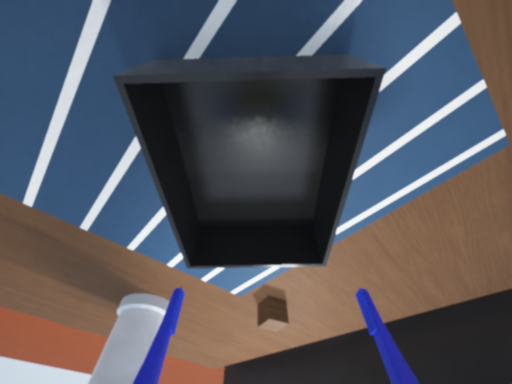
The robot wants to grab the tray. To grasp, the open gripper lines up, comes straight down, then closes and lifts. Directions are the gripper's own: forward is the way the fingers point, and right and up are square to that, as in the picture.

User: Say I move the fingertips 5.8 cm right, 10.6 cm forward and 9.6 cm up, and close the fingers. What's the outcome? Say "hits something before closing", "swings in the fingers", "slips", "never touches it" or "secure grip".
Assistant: hits something before closing
